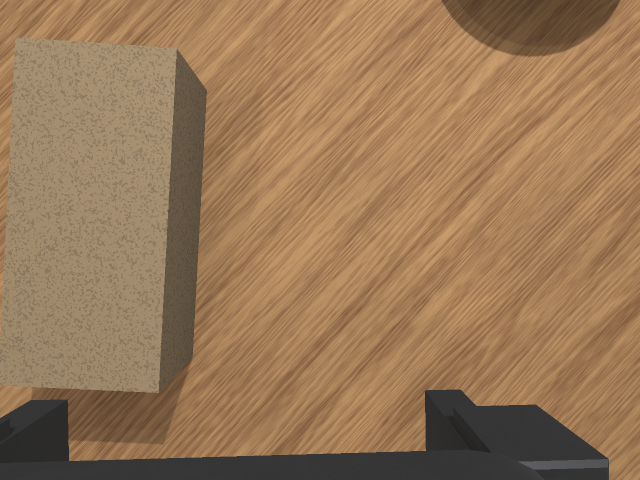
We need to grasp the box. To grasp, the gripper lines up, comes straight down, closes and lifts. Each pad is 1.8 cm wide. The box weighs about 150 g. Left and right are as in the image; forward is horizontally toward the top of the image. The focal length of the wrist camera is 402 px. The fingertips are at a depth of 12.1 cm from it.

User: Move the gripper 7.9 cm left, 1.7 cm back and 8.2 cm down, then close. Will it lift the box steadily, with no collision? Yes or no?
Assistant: Yes
